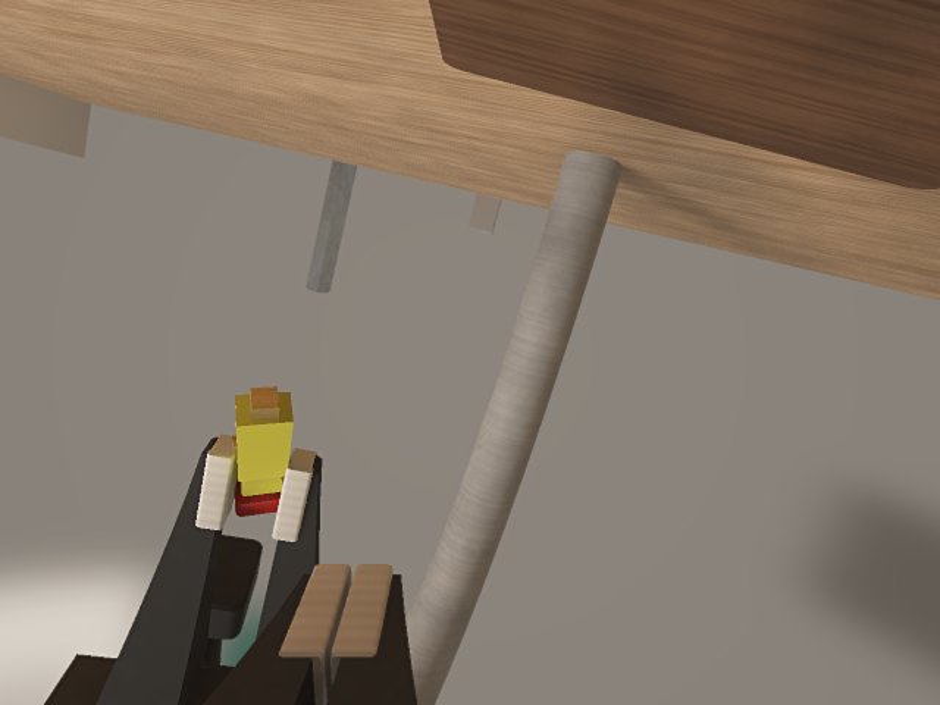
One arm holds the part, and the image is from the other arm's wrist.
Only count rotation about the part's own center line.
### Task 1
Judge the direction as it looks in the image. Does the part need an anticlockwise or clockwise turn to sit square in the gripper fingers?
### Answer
Clockwise

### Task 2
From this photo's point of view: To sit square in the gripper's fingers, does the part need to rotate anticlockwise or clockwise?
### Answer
Clockwise
